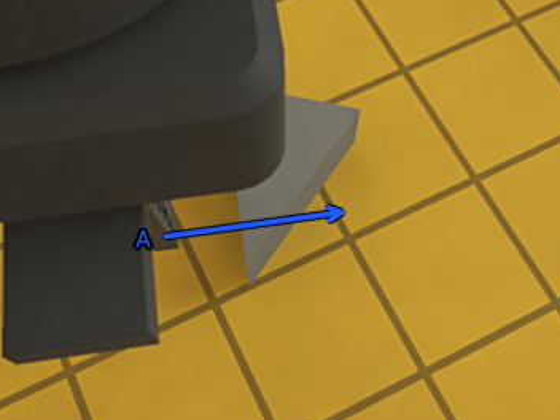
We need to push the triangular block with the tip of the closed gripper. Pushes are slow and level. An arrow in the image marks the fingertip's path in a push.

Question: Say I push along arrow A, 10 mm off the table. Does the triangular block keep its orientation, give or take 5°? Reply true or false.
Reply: false
